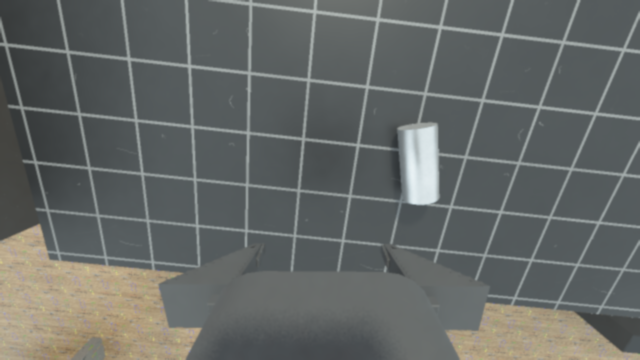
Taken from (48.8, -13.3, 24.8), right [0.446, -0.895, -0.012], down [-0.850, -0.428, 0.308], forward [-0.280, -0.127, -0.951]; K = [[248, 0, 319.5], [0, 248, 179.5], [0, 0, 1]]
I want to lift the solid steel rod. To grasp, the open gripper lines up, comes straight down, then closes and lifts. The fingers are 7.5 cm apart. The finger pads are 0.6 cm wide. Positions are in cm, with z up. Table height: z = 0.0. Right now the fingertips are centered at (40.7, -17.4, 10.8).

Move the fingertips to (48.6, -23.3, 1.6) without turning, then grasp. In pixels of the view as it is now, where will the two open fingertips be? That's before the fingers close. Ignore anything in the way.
(377, 151) and (457, 151)

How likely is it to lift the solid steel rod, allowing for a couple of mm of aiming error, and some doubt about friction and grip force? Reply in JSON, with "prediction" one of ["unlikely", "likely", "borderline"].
{"prediction": "likely"}

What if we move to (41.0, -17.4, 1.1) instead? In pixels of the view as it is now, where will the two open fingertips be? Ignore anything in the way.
(287, 191) and (360, 191)

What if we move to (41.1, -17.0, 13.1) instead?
(253, 261) and (388, 262)

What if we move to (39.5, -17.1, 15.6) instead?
(229, 320) and (385, 322)

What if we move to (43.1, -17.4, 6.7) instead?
(289, 193) and (384, 193)
